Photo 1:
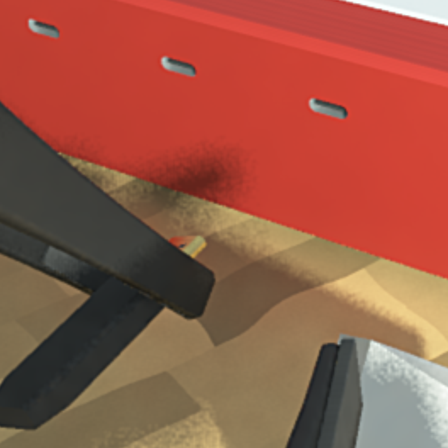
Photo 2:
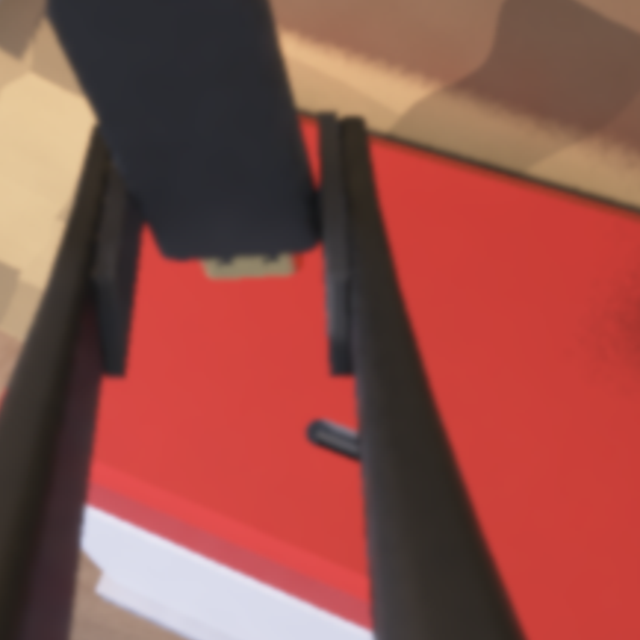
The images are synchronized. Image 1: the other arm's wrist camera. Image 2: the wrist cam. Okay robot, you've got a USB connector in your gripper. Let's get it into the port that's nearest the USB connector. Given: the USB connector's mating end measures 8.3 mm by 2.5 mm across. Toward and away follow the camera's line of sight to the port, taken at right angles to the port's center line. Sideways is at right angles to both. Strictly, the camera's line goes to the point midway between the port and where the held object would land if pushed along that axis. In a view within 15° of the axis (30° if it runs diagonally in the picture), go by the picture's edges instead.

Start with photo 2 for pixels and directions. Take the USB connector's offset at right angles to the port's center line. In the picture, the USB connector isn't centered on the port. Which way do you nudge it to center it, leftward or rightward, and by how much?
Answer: Rightward, 2.2 mm

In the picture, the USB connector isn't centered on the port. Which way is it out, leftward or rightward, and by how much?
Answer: Leftward, 2.2 mm

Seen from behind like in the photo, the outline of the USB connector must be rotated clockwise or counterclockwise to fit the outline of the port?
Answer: clockwise

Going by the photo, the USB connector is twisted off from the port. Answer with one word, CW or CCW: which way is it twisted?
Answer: CCW

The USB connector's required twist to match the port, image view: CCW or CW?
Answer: CW

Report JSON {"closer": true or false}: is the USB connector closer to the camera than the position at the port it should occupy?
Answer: {"closer": true}

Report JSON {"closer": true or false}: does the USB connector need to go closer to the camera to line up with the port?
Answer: {"closer": false}
